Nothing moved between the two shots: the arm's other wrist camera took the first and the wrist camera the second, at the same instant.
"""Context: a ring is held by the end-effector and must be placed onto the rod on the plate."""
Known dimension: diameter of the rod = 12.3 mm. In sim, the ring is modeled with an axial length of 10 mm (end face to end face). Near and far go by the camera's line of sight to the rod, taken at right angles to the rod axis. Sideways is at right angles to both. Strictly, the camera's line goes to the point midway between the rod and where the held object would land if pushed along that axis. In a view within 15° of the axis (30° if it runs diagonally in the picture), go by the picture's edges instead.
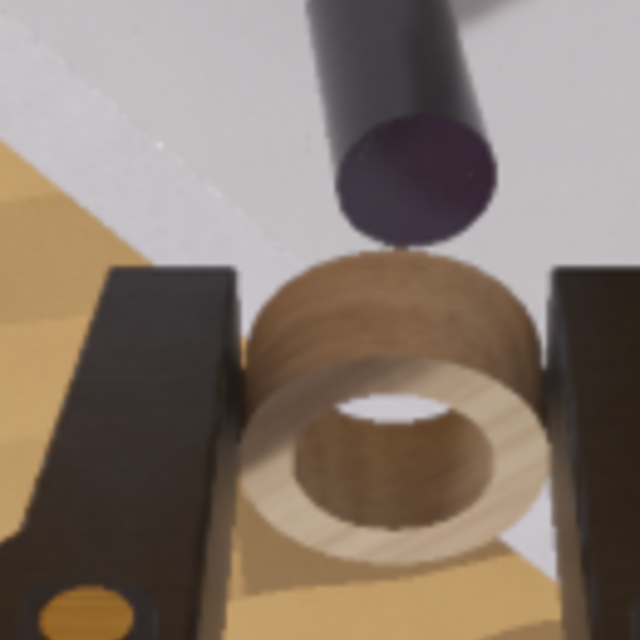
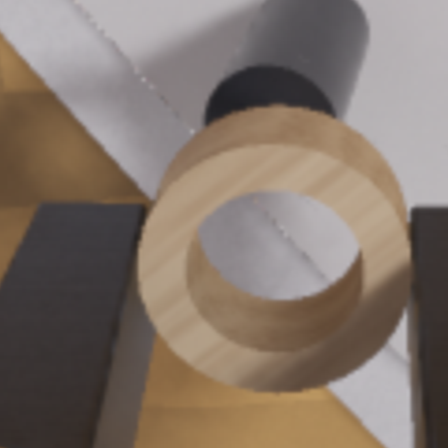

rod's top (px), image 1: (417, 182)
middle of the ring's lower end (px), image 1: (393, 355)
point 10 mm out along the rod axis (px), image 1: (435, 263)
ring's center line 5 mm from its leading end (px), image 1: (393, 409)
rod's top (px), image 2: (270, 128)
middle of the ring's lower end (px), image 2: (280, 224)
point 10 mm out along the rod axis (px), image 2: (250, 173)
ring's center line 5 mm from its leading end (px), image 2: (277, 248)
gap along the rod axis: 19.7 mm
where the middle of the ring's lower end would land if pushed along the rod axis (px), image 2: (315, 129)
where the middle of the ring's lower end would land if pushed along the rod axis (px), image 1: (362, 187)

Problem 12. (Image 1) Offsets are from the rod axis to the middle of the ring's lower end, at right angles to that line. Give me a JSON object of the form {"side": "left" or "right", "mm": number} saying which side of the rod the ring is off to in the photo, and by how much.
{"side": "left", "mm": 4.1}

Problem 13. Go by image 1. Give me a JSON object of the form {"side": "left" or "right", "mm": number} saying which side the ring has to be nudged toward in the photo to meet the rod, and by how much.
{"side": "right", "mm": 4.1}

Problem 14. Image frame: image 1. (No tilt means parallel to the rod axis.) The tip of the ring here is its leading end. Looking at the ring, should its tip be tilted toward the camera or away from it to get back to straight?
away

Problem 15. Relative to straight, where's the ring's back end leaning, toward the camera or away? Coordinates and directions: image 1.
It's leaning away from the camera.

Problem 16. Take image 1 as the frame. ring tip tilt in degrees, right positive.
8

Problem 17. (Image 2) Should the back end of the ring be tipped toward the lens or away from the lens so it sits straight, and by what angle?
Away from the lens, 7°
